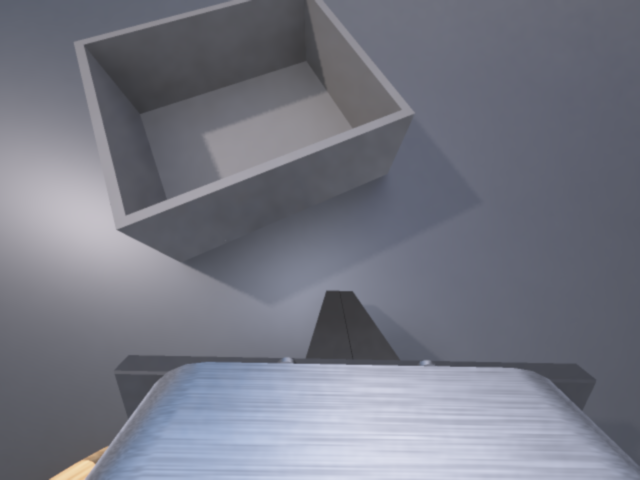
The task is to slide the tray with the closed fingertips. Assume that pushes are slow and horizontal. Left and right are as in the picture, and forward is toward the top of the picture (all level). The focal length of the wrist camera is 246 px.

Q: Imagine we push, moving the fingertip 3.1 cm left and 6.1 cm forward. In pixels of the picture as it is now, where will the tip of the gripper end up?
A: (279, 184)

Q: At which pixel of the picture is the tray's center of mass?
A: (250, 123)

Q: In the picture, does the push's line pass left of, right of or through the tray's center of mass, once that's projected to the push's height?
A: Through it

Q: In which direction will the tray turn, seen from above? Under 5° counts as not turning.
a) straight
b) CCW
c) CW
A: a

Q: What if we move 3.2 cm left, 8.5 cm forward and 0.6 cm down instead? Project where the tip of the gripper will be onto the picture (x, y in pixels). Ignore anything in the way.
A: (280, 155)
